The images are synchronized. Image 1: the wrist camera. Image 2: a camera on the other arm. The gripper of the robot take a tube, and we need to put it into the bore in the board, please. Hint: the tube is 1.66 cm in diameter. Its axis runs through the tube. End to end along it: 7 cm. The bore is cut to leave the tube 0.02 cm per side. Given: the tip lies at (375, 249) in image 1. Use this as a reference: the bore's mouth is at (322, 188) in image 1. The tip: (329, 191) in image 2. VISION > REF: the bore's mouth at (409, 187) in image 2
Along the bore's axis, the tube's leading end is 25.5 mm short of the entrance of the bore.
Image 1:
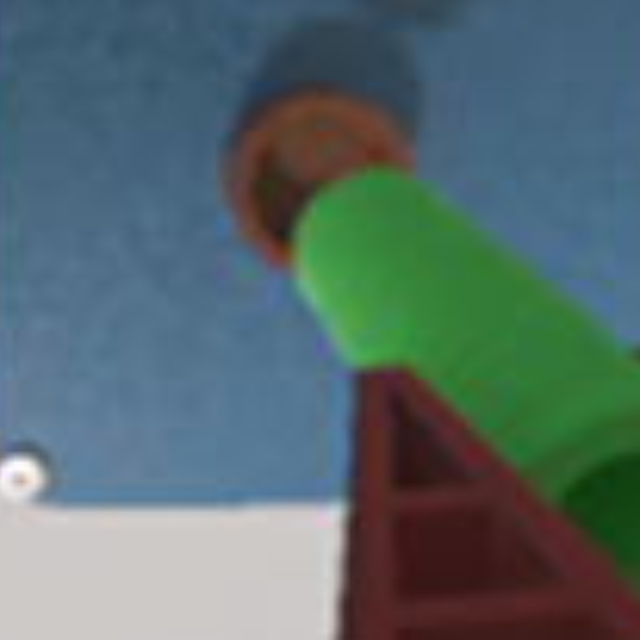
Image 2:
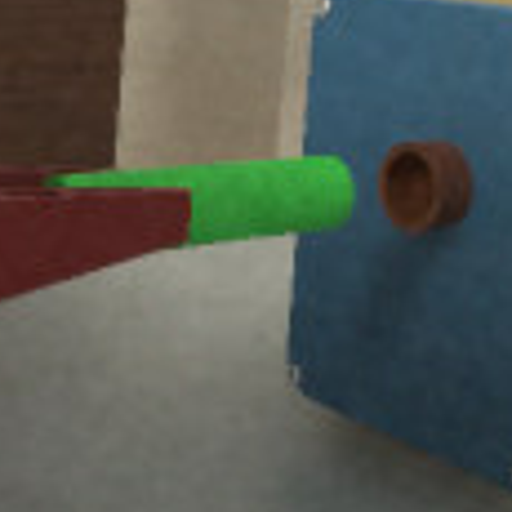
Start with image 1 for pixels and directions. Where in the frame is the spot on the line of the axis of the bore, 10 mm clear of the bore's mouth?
(339, 207)

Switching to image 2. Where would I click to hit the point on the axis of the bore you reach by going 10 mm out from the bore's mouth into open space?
(379, 190)

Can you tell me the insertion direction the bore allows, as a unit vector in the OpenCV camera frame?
[0.69, 0.05, 0.72]

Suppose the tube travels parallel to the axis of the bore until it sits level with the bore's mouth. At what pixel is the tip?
(408, 183)

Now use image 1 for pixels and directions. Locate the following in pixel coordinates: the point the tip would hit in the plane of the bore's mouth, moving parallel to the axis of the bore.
(327, 195)

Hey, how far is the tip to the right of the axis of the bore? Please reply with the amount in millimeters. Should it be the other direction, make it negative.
1
